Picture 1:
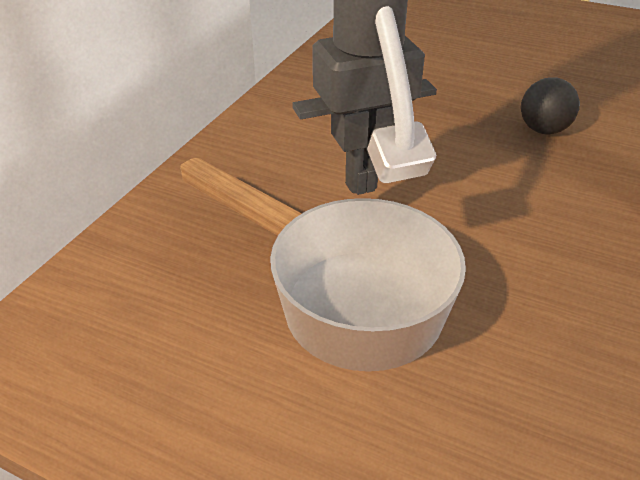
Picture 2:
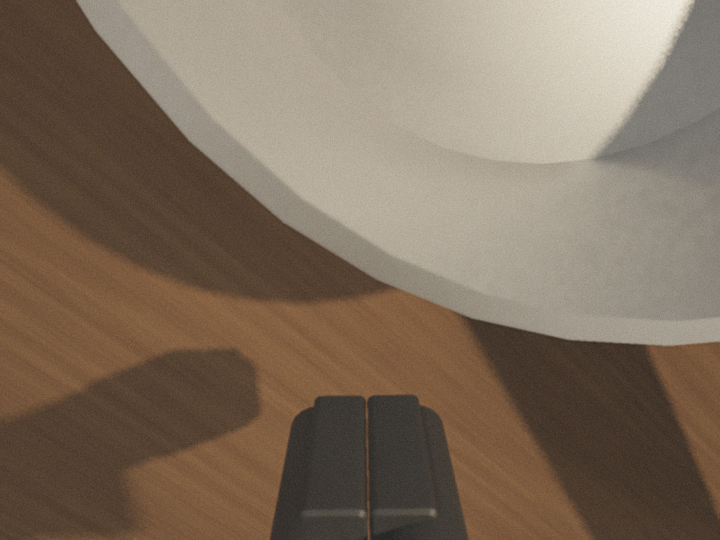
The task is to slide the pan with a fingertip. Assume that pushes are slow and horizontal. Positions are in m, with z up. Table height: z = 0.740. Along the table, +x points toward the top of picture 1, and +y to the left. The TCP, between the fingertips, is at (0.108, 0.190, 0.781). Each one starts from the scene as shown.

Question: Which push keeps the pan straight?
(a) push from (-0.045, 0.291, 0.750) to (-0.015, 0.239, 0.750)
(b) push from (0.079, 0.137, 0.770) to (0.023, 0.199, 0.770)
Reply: (a)

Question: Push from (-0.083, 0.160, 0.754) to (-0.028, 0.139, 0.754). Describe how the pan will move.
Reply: It slides, and turns counterclockwise by about 25° (seen from above).

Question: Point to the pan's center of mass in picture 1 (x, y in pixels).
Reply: (356, 284)
